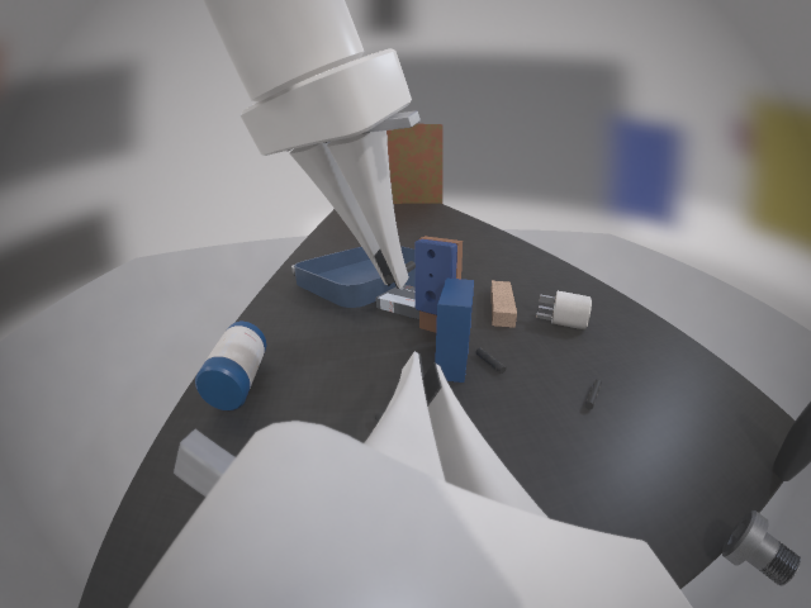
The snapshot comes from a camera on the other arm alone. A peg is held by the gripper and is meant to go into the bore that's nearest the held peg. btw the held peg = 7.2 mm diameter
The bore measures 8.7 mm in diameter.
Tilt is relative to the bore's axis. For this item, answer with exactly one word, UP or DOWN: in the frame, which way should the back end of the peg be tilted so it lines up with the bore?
UP
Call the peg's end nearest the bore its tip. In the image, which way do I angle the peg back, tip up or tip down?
Tip down
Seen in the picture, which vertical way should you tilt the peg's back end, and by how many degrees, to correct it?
Up, 5°
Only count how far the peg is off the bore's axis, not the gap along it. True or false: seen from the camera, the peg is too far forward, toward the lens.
False
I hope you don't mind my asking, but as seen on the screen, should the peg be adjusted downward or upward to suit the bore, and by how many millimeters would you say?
Upward, 2 mm
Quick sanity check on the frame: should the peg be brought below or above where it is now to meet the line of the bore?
Above
